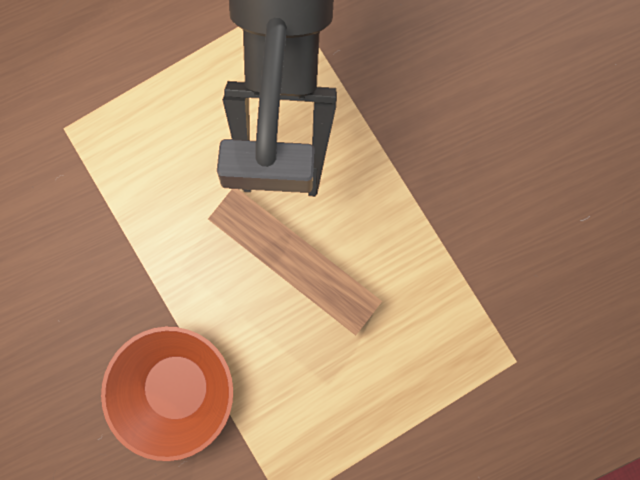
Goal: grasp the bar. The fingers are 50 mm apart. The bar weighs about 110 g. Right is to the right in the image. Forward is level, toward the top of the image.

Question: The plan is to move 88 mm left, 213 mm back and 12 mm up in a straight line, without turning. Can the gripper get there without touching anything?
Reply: Yes.
